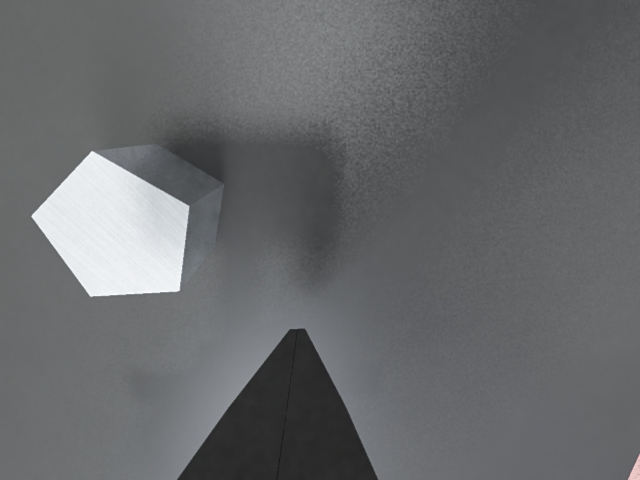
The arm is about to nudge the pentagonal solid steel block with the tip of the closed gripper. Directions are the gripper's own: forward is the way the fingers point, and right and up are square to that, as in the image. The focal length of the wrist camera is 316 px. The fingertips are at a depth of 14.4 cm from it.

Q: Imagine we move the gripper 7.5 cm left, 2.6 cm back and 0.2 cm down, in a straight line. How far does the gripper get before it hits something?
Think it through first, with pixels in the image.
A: Path of the gripper's tip: (298, 338) to (96, 389)
Height above the table: 1.8 cm to 4.3 cm
Nothing is in the way.
Answer: All the way

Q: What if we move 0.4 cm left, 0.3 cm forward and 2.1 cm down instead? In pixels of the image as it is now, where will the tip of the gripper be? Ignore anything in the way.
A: (291, 370)

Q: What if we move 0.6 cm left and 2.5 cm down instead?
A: (288, 381)
